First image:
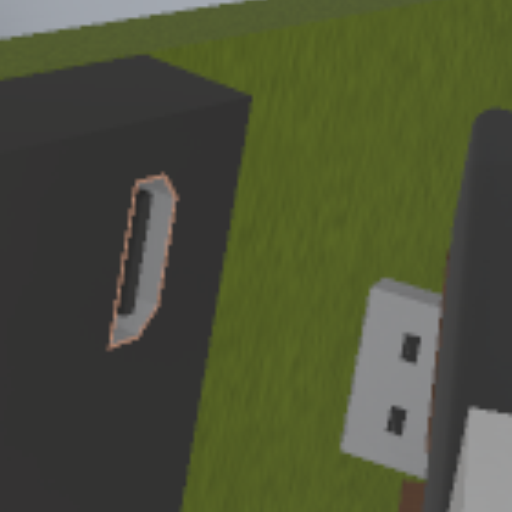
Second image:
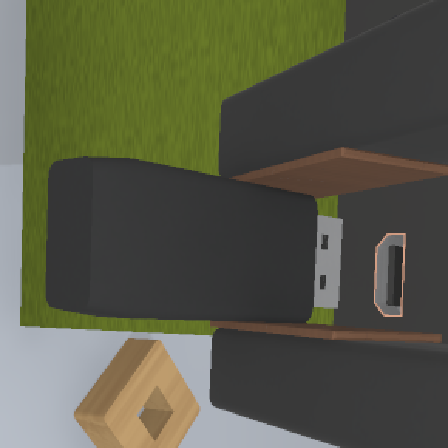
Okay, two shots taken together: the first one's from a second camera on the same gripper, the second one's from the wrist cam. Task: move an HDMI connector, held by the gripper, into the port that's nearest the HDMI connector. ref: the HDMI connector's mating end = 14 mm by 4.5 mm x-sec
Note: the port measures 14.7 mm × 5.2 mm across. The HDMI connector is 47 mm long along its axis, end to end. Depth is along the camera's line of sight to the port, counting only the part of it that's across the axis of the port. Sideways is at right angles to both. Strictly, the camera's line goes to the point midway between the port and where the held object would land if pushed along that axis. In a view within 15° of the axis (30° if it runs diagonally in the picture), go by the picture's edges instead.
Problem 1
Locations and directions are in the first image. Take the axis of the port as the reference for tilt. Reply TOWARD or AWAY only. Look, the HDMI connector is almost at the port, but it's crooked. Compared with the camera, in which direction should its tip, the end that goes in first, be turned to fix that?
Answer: AWAY
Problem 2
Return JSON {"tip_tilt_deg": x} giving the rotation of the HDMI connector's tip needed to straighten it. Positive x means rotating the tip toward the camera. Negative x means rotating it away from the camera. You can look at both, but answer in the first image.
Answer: {"tip_tilt_deg": -12}
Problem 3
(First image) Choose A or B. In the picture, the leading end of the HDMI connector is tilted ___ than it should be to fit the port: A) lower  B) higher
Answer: A
